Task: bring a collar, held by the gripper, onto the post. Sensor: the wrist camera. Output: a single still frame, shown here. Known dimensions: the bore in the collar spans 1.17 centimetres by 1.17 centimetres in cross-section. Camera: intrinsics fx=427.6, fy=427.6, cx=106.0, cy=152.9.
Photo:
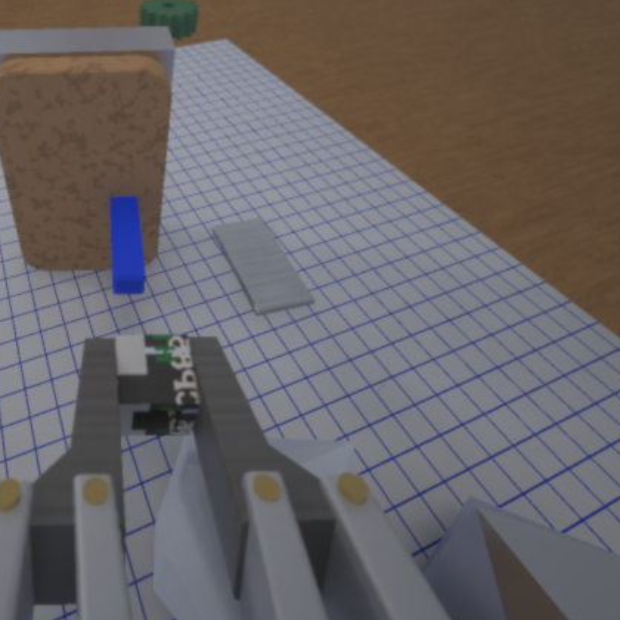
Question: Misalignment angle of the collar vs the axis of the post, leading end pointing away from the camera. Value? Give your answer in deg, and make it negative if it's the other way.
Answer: 1

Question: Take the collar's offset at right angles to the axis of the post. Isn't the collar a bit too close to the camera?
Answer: Yes

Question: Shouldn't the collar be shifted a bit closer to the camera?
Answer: No

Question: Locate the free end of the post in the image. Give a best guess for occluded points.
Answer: (128, 287)

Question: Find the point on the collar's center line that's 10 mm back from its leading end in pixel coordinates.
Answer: (152, 390)

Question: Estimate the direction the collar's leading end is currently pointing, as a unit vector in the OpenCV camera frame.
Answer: [-0.02, -0.62, 0.79]

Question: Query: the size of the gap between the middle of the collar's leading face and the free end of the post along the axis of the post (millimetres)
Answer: 25.4

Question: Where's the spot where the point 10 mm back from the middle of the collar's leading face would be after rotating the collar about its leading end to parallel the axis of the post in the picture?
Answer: (152, 390)

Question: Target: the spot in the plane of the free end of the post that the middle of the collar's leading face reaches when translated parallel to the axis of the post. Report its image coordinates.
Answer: (141, 274)
